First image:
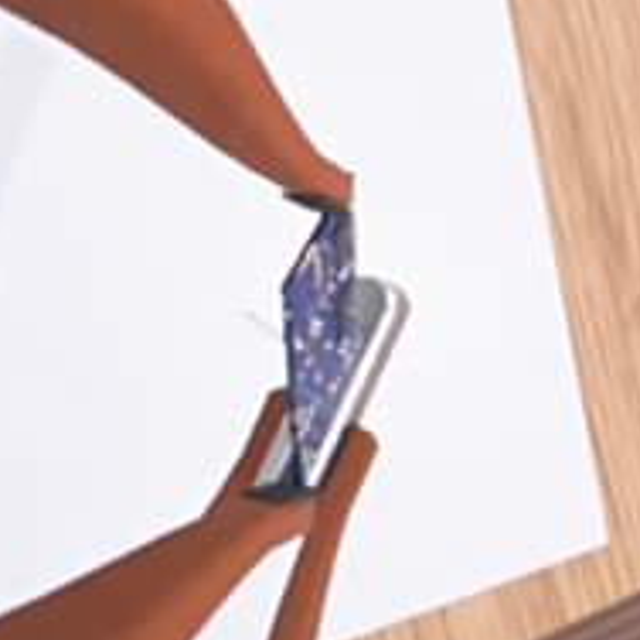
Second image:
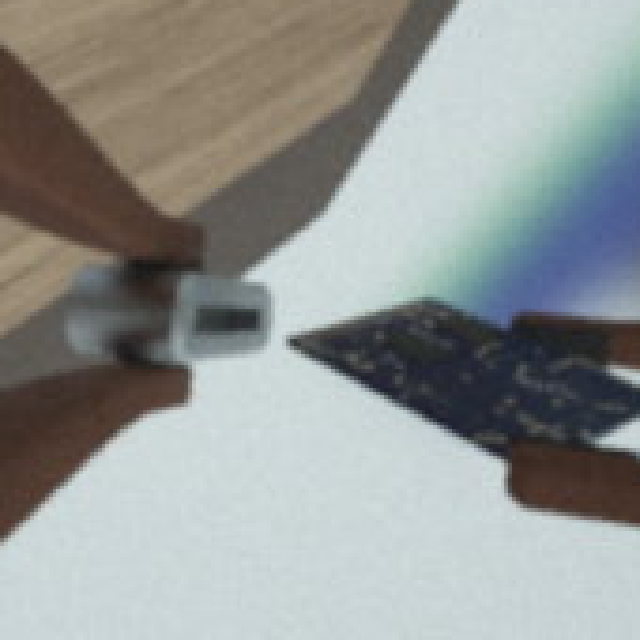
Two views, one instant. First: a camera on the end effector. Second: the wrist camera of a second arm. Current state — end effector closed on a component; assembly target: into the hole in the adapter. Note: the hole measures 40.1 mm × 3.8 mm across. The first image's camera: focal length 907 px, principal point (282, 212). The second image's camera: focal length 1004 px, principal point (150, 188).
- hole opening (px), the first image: (317, 409)
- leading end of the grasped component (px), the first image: (354, 259)
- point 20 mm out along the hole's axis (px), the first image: (283, 414)
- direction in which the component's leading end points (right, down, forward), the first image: [0.28, -0.41, 0.87]
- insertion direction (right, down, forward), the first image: [0.36, 0.15, 0.92]
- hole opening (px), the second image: (232, 320)
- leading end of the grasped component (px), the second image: (360, 319)
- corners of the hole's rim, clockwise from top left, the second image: (196, 305), (261, 309), (259, 331), (193, 334)
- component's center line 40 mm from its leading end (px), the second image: (568, 416)
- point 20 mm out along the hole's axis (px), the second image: (365, 335)
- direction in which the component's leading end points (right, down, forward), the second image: [-0.61, -0.26, 0.75]
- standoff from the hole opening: 15.1 mm
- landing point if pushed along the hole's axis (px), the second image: (276, 310)
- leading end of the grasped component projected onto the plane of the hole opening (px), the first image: (374, 267)
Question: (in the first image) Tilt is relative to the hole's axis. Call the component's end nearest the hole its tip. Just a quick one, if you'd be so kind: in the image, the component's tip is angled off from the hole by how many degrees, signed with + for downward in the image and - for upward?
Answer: -33°
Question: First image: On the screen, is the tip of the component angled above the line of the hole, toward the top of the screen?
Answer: Yes
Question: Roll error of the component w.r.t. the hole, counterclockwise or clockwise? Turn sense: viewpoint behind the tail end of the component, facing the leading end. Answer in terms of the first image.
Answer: counterclockwise
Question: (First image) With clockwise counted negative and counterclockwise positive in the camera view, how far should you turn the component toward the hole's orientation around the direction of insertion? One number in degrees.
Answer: -19°
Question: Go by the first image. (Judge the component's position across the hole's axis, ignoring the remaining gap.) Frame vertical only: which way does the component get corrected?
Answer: Toward the bottom
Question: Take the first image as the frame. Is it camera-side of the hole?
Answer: Yes.
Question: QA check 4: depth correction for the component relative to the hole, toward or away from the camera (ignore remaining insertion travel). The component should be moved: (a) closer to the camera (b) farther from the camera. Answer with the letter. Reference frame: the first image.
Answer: b
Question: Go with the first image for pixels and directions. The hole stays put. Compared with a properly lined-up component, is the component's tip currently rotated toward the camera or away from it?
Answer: The tip is rotated 5° away from the camera.
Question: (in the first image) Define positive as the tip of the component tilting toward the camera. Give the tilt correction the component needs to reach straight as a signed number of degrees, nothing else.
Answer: 5
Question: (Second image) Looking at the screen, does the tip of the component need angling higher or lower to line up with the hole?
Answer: Lower
